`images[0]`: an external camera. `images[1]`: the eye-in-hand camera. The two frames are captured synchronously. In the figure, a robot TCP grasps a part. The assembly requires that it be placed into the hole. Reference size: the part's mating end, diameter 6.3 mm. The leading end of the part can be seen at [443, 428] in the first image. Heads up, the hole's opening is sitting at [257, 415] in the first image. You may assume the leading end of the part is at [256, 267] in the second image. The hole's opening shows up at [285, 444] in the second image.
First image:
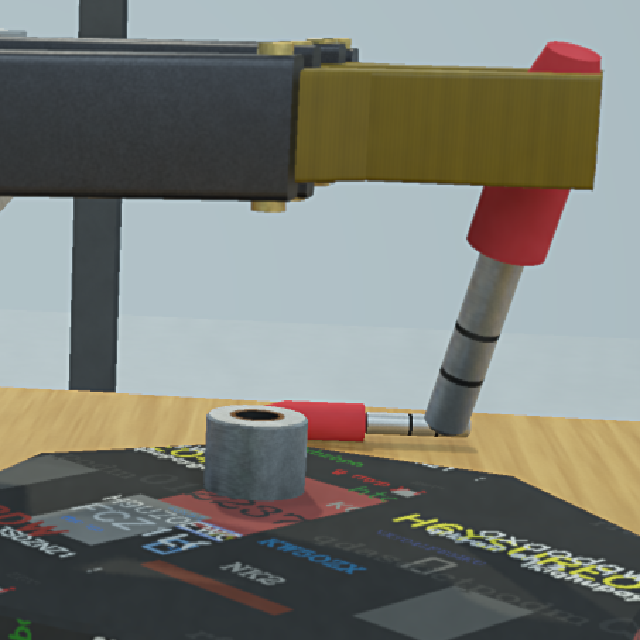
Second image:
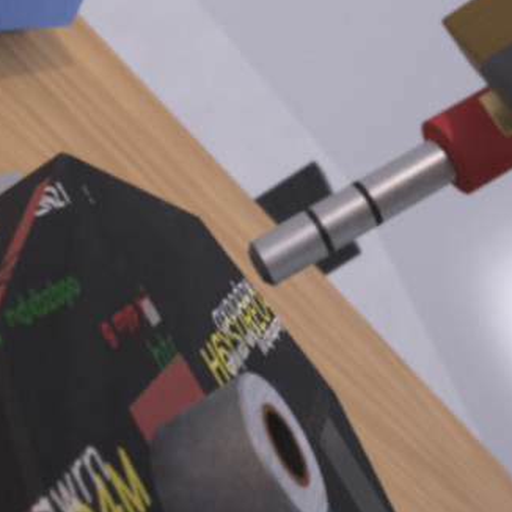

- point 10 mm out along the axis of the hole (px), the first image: [259, 351]
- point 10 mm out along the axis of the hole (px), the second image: [367, 394]
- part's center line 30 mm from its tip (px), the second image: [446, 157]
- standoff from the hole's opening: 1 mm
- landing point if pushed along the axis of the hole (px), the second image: [250, 270]
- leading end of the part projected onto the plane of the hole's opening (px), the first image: [443, 434]

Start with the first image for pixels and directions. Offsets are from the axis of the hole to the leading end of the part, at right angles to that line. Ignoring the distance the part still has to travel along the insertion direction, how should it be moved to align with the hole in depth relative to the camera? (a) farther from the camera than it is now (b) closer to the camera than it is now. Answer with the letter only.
a

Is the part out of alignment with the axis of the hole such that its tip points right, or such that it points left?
left

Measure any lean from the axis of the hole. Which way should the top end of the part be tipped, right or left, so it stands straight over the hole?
It should be tipped left.

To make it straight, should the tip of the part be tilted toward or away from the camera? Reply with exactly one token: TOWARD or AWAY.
TOWARD

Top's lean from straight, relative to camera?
16° toward the camera.

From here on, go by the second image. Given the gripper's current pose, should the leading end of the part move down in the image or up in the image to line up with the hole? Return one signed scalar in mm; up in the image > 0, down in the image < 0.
-17

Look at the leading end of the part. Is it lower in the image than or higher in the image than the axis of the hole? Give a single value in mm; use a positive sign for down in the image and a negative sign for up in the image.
-17
